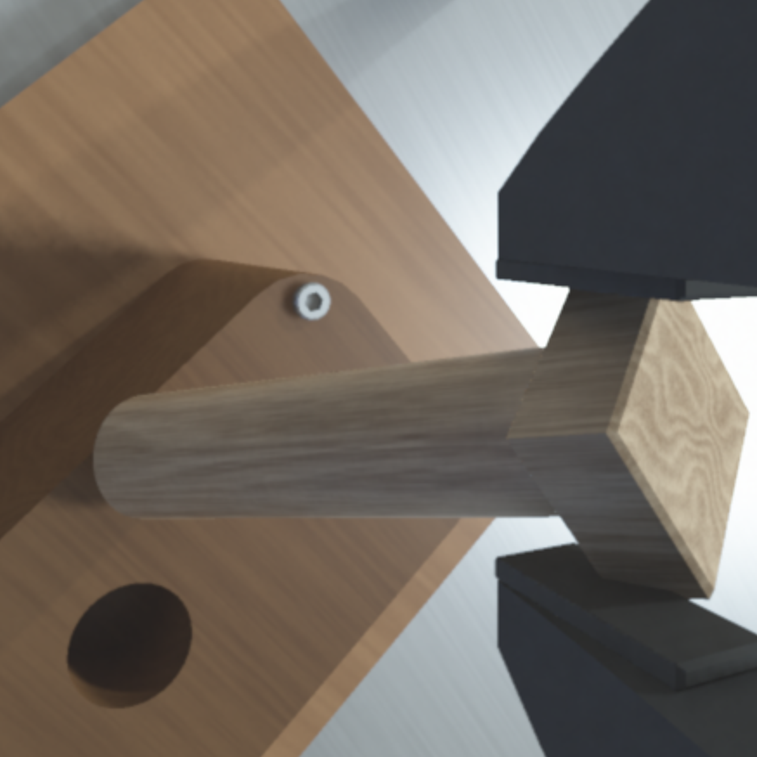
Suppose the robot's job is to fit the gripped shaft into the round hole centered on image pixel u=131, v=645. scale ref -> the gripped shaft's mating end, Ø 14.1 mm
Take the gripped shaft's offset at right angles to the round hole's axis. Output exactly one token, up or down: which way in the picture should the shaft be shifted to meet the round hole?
down

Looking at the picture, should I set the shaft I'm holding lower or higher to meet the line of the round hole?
lower

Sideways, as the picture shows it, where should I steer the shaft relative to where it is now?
Further left

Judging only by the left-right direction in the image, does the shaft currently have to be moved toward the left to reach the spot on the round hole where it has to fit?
Yes

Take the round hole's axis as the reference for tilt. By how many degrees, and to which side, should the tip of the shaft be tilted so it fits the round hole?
23.1° to the right

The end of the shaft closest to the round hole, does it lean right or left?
It leans left.

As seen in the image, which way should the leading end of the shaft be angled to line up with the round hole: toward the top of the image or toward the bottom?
top
